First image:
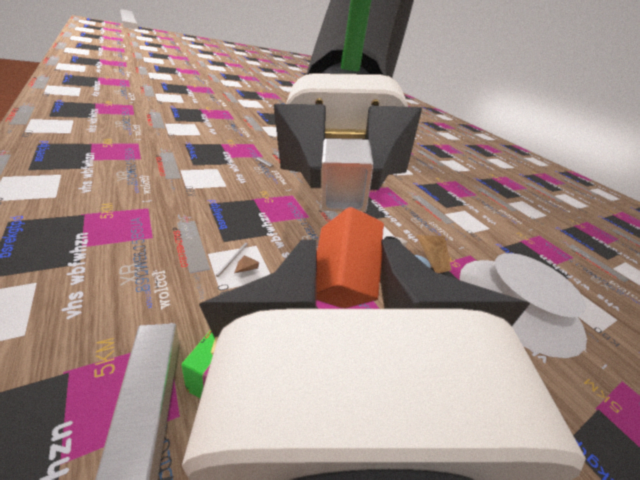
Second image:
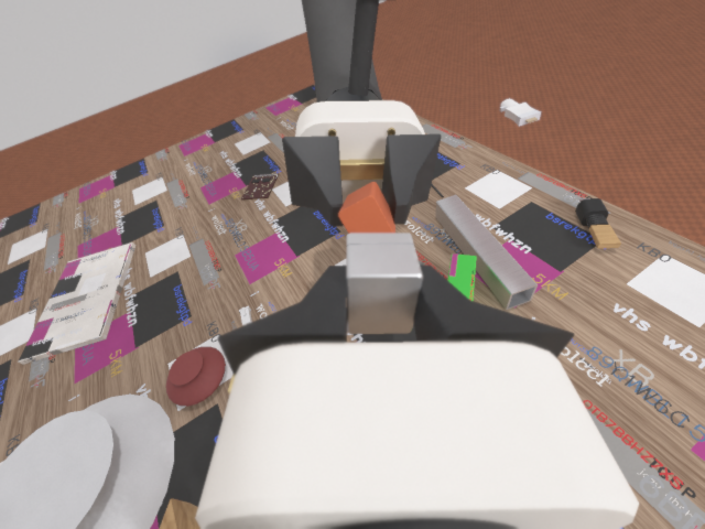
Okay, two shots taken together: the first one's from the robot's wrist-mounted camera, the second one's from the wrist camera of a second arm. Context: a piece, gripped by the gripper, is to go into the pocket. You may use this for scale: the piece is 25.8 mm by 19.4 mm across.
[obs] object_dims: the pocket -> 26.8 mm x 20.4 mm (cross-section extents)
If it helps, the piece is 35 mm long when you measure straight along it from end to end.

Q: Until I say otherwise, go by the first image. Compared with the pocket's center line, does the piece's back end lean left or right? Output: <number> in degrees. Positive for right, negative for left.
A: -8
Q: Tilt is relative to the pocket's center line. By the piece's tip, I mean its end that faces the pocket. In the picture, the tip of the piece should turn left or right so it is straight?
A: left
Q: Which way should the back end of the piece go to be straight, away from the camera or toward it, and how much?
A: Toward the camera, 16 degrees.
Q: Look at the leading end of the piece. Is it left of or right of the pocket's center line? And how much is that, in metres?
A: 0.0023 m right
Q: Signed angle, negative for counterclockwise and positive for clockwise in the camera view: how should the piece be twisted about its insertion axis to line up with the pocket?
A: -31°
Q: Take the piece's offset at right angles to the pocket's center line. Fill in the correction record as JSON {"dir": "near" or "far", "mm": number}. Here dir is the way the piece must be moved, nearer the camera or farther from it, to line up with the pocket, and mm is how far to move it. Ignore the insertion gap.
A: {"dir": "near", "mm": 1.1}
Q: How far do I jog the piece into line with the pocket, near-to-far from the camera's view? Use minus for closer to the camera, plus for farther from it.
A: -1.1 mm
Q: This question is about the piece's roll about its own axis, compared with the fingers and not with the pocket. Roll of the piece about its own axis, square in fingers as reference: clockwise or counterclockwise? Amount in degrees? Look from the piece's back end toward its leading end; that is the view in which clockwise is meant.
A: 29° clockwise
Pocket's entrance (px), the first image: (345, 188)
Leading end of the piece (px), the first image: (351, 226)
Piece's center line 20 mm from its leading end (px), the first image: (345, 265)
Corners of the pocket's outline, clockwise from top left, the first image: (326, 165), (368, 167), (362, 209), (325, 208)
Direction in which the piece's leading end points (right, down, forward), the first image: [0.16, -0.87, 0.46]
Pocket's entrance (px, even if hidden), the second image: (376, 263)
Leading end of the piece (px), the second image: (367, 227)
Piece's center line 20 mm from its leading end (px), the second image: (369, 215)
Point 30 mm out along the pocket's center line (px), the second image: (372, 222)
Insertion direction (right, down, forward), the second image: [0.02, 0.66, -0.75]
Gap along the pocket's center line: 0.0275 m
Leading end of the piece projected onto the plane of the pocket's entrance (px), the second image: (371, 265)
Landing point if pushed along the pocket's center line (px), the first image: (350, 190)
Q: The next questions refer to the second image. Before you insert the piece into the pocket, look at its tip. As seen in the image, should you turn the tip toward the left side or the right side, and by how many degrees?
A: The right side, 5 degrees
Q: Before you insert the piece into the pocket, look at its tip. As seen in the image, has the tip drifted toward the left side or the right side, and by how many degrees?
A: The left side, 5 degrees
